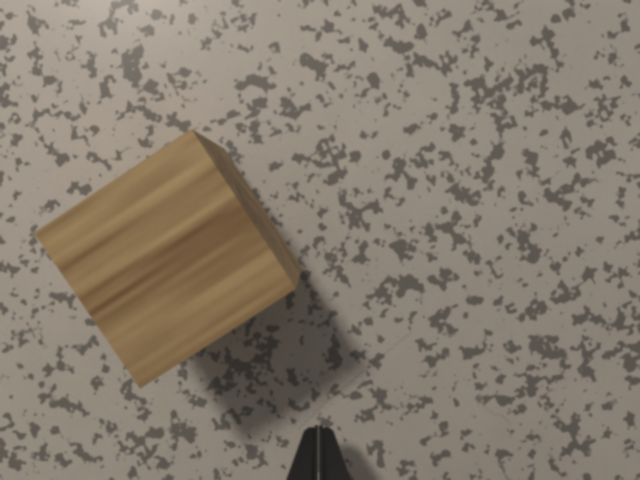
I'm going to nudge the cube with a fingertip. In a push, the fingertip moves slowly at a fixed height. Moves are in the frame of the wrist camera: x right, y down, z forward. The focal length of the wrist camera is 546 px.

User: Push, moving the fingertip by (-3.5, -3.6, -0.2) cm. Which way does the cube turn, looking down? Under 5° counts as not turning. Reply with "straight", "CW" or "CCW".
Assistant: CW
